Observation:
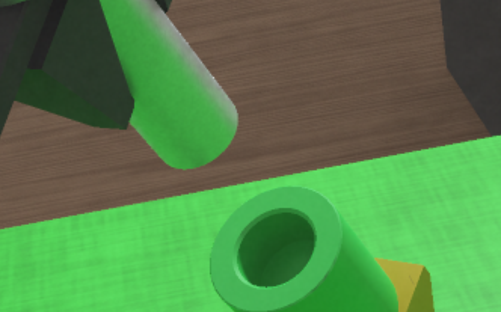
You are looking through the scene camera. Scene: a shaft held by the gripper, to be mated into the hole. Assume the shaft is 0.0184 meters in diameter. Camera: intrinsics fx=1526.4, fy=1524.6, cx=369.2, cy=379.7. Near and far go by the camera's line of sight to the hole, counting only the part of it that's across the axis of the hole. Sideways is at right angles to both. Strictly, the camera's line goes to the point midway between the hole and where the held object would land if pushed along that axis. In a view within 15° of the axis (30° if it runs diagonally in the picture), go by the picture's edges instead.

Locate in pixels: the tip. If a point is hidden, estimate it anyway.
[201, 135]
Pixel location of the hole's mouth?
[274, 247]
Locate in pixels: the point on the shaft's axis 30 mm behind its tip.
[129, 48]
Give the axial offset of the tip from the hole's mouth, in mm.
40.8 mm
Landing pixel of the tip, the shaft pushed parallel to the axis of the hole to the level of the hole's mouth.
[284, 235]
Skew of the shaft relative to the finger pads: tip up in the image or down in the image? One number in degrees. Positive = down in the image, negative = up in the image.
-0.3
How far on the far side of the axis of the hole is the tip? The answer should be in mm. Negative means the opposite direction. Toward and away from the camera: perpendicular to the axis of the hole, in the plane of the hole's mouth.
0.9
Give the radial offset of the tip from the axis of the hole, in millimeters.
3.8 mm
